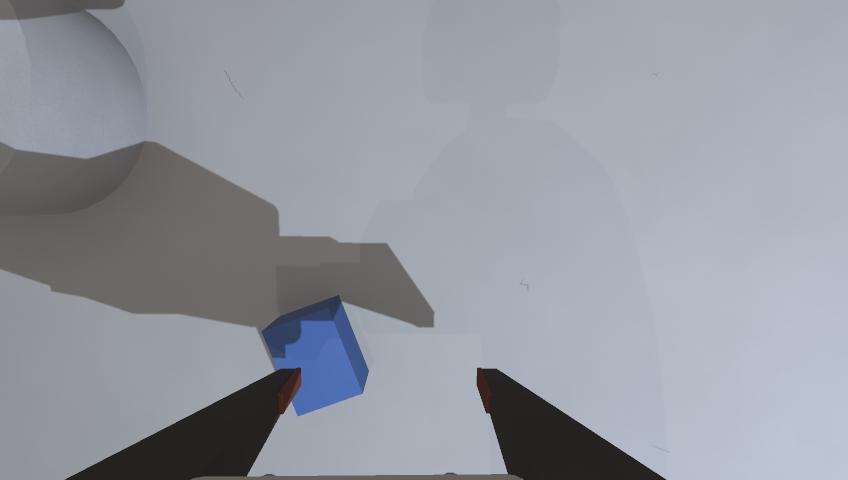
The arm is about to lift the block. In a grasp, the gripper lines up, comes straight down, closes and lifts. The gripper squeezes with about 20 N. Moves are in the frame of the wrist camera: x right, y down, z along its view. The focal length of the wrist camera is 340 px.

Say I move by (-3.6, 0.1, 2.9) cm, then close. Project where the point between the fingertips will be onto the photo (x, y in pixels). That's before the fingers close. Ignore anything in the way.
(322, 354)

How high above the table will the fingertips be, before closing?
0.6 cm

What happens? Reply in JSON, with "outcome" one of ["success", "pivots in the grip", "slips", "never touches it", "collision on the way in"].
{"outcome": "success"}
